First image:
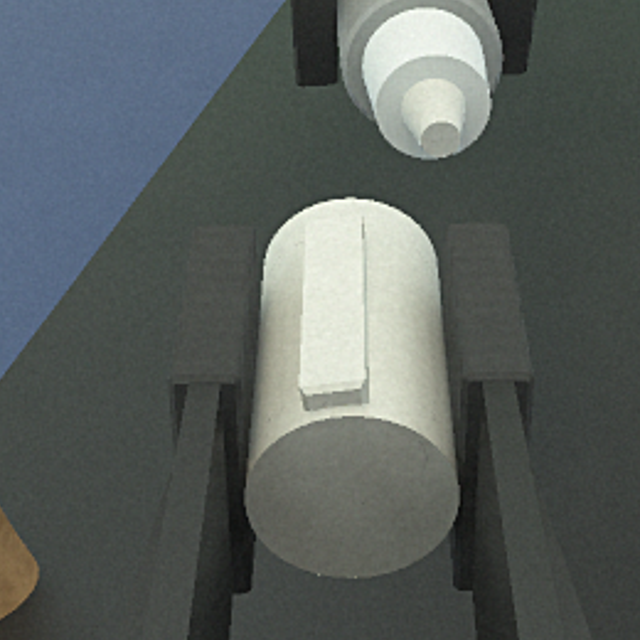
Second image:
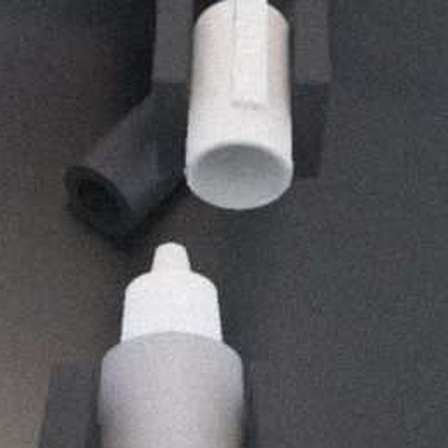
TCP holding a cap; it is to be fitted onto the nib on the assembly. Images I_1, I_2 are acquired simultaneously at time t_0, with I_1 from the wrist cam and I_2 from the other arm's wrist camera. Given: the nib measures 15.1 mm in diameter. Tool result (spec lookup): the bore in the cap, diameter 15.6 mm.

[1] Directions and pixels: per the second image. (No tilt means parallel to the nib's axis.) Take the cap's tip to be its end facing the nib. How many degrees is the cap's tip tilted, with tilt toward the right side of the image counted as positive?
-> -3°
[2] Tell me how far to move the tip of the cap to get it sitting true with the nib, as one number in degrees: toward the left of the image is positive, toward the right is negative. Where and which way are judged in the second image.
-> -3°
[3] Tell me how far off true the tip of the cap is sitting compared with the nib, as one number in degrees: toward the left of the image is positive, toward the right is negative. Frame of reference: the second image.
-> 3°
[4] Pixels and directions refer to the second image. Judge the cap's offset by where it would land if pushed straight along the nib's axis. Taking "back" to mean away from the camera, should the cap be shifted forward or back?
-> forward
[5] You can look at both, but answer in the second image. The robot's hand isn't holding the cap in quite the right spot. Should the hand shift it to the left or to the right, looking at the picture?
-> It should shift it to the left.
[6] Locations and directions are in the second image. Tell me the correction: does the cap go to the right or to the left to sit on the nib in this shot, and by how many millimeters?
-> To the left, 11.2 millimeters
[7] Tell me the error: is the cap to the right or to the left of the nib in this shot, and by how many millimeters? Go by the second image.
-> To the right, 11.2 millimeters
